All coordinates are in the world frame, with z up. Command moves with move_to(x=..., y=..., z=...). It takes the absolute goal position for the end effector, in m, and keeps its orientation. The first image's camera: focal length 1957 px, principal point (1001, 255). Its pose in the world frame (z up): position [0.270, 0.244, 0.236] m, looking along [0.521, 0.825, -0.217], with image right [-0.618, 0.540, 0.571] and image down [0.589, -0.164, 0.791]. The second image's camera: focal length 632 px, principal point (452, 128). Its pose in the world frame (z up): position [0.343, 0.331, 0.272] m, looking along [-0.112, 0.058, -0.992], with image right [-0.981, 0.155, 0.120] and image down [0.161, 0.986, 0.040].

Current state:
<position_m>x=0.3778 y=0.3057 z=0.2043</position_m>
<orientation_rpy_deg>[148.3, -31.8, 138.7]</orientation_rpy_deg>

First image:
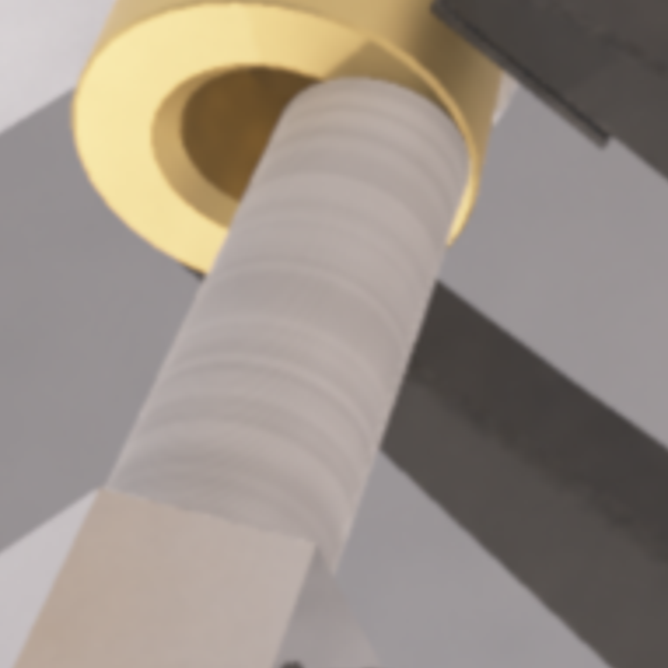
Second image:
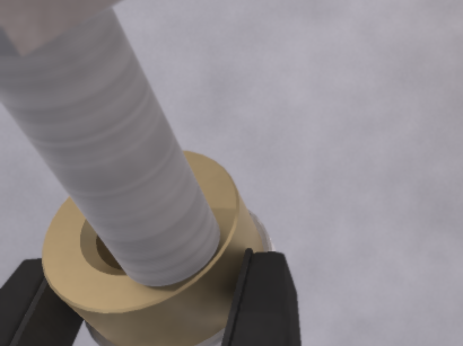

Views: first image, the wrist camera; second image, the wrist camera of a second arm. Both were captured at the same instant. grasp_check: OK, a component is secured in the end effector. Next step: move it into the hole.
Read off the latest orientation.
[148.3, -31.8, 138.7]
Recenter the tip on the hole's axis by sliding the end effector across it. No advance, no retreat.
move_to(x=0.3833, y=0.3014, z=0.2003)
